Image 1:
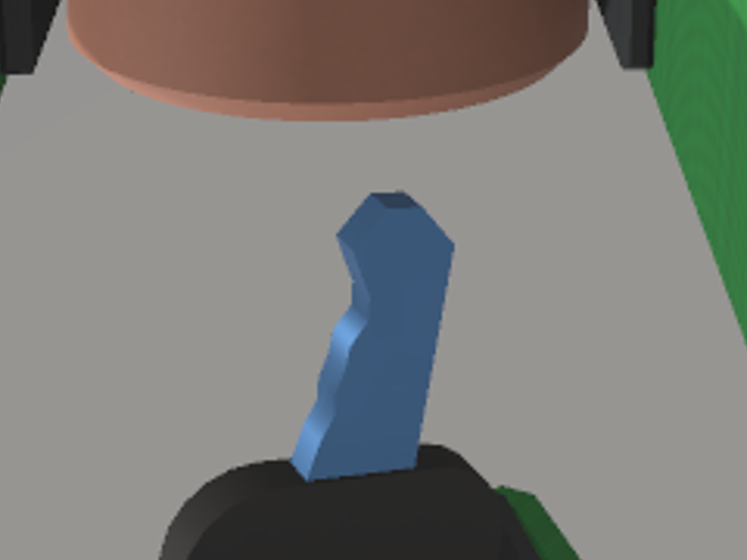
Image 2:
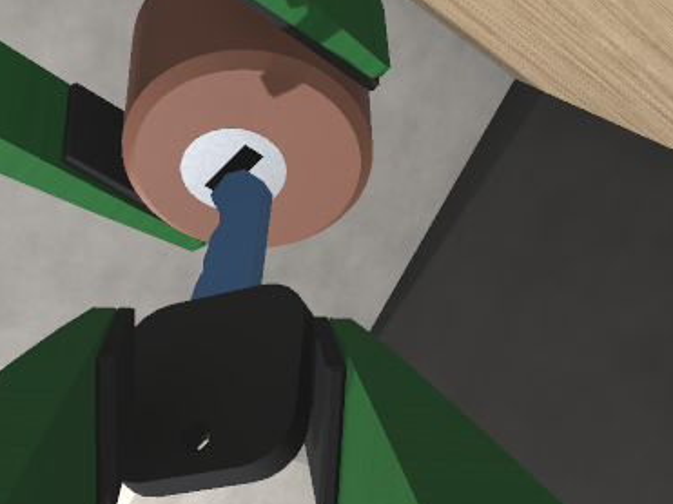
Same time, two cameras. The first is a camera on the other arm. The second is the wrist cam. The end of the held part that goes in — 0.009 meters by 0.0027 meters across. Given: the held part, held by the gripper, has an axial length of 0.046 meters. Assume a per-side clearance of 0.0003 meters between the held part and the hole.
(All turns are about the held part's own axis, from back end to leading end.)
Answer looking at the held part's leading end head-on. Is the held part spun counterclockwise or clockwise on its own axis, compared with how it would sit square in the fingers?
Clockwise

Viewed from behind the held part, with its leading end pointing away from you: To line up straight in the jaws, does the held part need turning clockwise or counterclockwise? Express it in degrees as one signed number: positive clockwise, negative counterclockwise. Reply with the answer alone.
29

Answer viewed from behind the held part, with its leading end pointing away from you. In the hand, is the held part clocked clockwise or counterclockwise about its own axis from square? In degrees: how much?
29 degrees counterclockwise

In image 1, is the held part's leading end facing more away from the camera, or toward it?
Toward

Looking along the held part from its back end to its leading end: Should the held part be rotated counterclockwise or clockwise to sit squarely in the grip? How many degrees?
29 degrees clockwise
